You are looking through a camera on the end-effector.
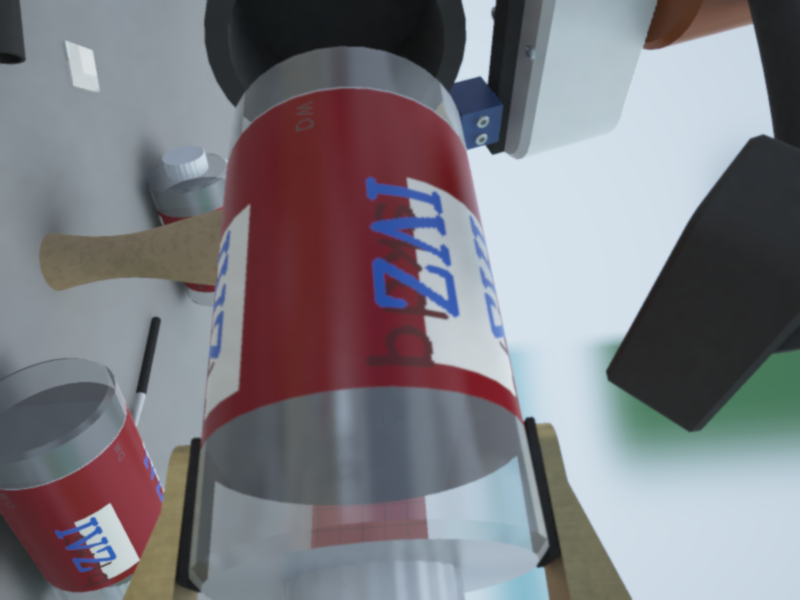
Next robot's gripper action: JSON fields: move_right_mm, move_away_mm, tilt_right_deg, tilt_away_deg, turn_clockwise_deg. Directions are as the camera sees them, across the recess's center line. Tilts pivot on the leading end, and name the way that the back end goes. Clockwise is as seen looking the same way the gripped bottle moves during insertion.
{"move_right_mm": 0.0, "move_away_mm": -1.0, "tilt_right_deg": 2, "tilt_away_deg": -2, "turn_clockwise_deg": 0}
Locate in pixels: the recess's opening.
[338, 50]
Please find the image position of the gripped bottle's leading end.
[347, 143]
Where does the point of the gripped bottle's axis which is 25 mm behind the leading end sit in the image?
[352, 216]
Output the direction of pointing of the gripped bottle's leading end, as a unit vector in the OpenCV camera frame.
[-0.09, -0.83, 0.55]
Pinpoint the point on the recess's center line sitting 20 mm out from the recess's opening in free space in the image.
[343, 92]
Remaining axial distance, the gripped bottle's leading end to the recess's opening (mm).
40.2 mm
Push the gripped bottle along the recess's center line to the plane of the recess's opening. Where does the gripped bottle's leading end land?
[338, 53]
